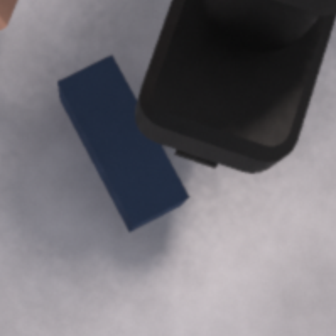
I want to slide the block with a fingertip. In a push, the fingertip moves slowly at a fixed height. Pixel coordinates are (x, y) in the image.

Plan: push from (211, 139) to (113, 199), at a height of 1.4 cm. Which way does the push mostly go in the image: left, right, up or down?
left

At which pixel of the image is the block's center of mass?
(120, 145)

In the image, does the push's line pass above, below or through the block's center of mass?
Below it

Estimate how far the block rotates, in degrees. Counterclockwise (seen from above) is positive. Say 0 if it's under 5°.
-48
